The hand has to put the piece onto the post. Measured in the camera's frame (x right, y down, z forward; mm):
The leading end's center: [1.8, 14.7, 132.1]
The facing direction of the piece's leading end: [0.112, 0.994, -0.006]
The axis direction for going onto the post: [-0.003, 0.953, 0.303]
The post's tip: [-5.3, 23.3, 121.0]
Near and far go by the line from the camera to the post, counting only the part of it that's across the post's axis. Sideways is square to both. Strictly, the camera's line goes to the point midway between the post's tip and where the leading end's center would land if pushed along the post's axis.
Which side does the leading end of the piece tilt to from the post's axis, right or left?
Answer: right
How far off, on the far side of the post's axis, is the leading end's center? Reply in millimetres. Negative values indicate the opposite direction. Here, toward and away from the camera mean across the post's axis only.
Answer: 13.1
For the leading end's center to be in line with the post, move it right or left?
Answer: left
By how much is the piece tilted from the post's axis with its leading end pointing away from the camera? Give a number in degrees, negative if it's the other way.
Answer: -18.1
